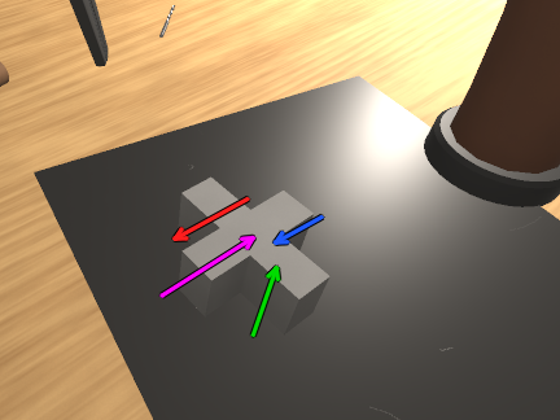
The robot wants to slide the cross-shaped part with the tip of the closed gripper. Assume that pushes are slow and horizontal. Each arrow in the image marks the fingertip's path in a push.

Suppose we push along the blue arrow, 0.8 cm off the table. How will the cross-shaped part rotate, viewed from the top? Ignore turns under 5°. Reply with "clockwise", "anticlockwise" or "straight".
straight

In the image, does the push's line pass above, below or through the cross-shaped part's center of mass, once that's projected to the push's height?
Through it

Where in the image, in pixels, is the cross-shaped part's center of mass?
[245, 251]

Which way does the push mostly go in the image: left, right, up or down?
left

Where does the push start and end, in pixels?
From [321, 217] to [275, 242]
